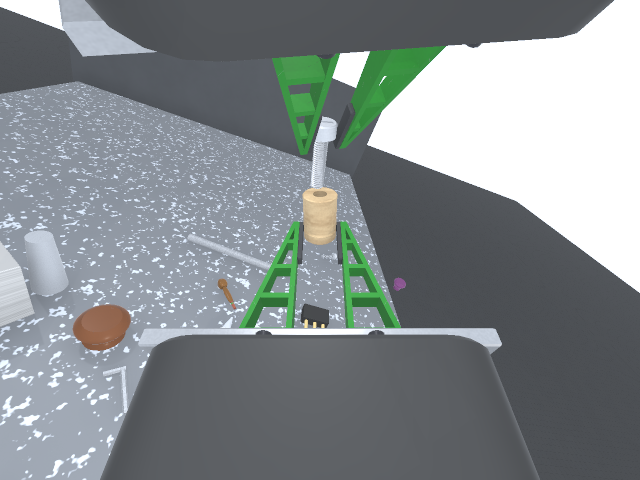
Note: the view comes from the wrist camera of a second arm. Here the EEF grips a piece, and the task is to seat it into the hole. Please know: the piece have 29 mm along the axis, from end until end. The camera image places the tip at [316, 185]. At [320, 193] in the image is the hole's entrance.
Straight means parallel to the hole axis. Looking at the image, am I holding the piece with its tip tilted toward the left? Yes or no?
Yes

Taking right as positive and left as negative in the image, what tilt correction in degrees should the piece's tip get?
5°

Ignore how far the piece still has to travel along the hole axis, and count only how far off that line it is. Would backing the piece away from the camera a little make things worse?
Yes

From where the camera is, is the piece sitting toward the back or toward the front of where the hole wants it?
back

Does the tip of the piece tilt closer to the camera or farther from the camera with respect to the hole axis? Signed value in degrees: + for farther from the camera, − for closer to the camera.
9

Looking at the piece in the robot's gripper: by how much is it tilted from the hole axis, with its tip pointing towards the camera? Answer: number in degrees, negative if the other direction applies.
-9
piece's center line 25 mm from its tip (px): [322, 132]
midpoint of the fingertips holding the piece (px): [322, 146]
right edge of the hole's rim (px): [327, 193]
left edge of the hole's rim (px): [312, 193]
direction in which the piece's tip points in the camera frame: [-0.10, 0.72, 0.69]
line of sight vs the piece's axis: 57°
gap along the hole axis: 2.4 mm
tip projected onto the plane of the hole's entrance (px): [316, 190]
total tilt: 11°
